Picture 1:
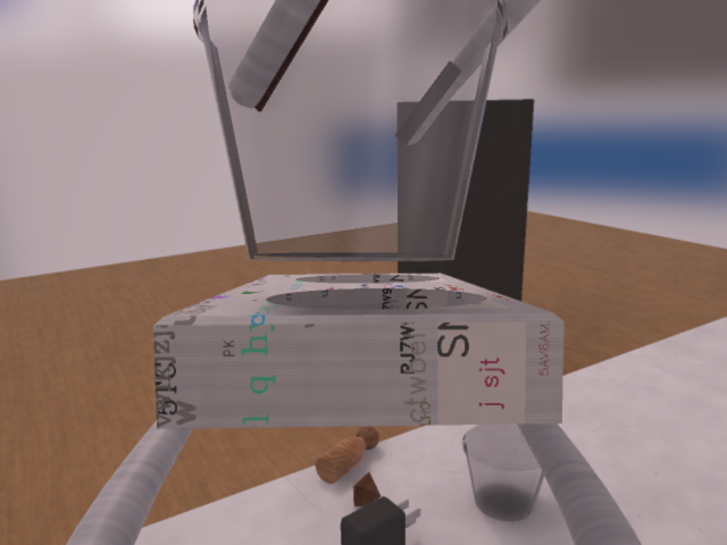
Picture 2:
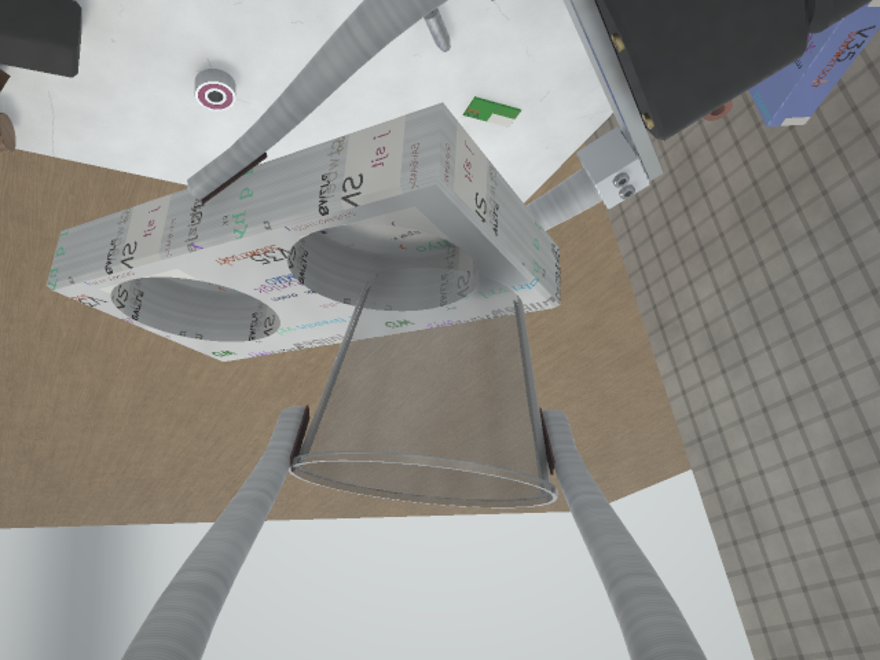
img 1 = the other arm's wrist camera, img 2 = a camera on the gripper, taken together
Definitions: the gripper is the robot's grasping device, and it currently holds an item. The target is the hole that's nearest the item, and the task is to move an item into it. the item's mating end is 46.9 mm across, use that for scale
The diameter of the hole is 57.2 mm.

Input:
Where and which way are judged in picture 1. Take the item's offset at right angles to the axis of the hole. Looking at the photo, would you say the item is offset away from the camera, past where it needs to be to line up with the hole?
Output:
No
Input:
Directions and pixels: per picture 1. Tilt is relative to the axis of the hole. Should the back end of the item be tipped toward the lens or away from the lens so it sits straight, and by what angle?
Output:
Toward the lens, 3°
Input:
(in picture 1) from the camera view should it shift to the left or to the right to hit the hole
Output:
to the right
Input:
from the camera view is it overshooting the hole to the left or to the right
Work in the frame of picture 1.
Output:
to the left
